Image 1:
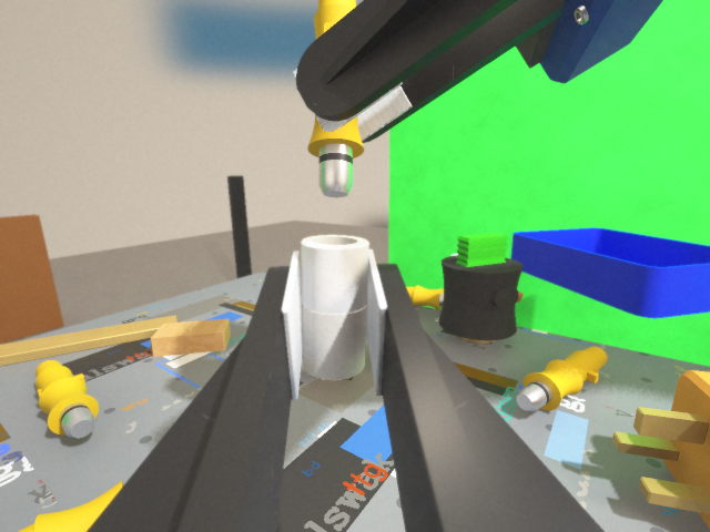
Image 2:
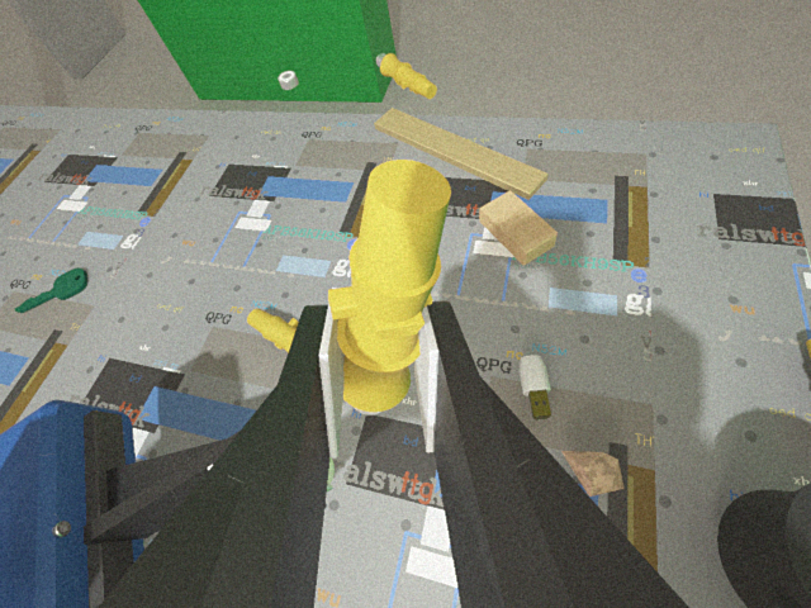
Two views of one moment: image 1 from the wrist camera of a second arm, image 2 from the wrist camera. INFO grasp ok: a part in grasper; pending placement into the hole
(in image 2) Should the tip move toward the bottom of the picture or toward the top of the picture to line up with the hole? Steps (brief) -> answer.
Tip at [369, 400], hole at [273, 458]
Gap along the axis ≈ 8.7 mm
Pushed straight in, it lands at [375, 408]
Its miss has a component of 47.8 px toward the top of the picture
Scale that way ≈ 3.66 px/mm
Offset = 47.8 / 3.66 = 13.1 mm
Answer: Down
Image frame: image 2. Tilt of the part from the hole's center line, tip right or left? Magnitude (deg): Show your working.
Tip at [369, 400]
50 mm back along its center line: [391, 284]
If it were straight, that would be at [302, 317]
The difference has a component of 82.3 px right
At about 5.85 px/mm, that's 82.3 / 5.85 = 14.1 mm
Its tail end leans asin(14.1 / 50) = 16° that way, so its tip points left
Answer: Left, 16 degrees
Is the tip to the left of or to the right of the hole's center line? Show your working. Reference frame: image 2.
Tip at [369, 400], hole at [273, 458]
Gap along the axis ≈ 8.7 mm
Pushed straight in, it lands at [375, 408]
Its miss has a component of 98.1 px right
Scale that way ≈ 3.44 px/mm
Offset = 98.1 / 3.44 = 28.5 mm
Answer: Right
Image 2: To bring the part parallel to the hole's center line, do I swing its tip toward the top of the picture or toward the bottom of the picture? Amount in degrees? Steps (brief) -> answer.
Tip at [369, 400]
50 mm back along its center line: [391, 284]
If it were straight, that would be at [302, 317]
The difference has a component of 35.1 px toward the top of the picture
At about 5.28 px/mm, that's 35.1 / 5.28 = 6.6 mm
Its tail end leans asin(6.6 / 50) = 8° that way, so its tip points toward the bottom of the picture
Answer: Up, 8 degrees
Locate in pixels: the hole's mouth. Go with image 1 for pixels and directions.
[335, 240]
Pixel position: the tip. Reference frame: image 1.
[335, 194]
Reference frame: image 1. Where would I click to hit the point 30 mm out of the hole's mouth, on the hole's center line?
[337, 102]
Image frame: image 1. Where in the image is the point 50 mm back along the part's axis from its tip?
[336, 40]
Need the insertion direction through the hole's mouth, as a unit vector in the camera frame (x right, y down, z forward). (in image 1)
[-0.03, 0.97, 0.25]
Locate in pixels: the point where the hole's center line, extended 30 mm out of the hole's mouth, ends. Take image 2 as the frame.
[216, 438]
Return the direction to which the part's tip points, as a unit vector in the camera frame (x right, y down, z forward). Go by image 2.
[-0.15, 0.58, 0.80]
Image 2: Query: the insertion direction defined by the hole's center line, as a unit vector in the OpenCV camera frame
[0.14, 0.47, 0.87]
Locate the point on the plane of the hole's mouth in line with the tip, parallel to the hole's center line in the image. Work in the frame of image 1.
[335, 222]
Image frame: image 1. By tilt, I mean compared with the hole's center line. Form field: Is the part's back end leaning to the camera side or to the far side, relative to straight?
The back end leans 18° to the far side.
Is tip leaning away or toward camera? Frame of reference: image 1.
toward
